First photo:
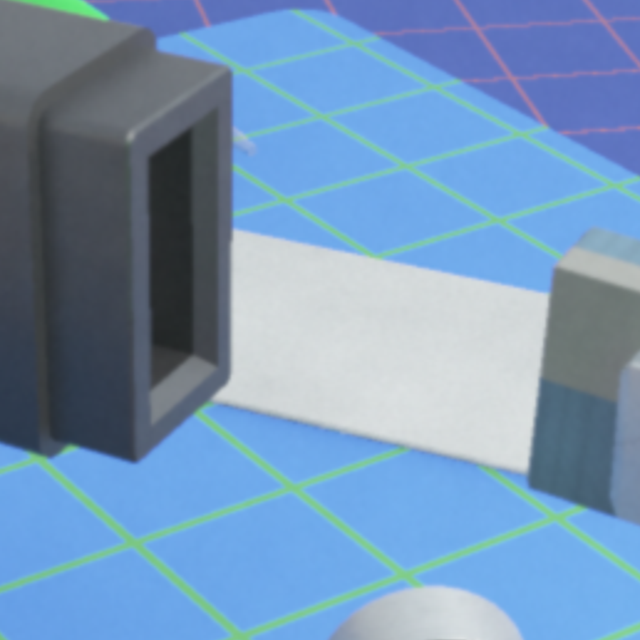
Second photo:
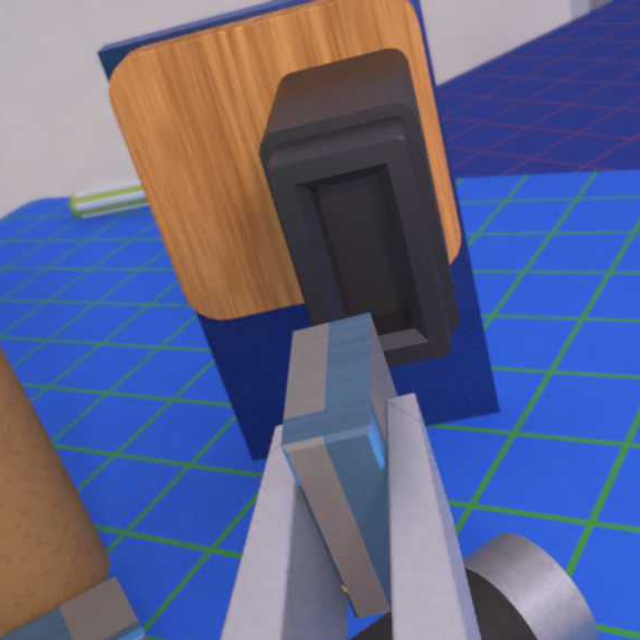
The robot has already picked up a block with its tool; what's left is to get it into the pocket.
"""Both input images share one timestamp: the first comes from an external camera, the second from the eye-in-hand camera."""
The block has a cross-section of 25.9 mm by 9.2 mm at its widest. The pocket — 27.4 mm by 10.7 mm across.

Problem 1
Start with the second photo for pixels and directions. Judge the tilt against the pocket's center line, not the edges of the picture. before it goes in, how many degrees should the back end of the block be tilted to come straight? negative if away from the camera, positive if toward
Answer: +3.2°
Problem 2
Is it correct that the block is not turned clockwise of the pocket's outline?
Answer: Yes
